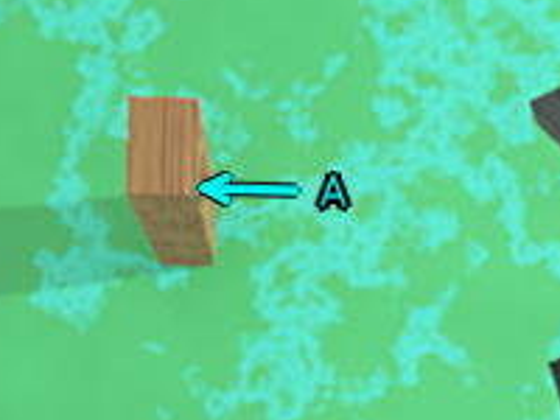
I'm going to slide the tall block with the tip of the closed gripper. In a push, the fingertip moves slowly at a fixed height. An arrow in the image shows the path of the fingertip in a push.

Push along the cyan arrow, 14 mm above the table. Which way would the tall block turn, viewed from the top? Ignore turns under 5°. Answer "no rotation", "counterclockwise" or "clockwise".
counterclockwise
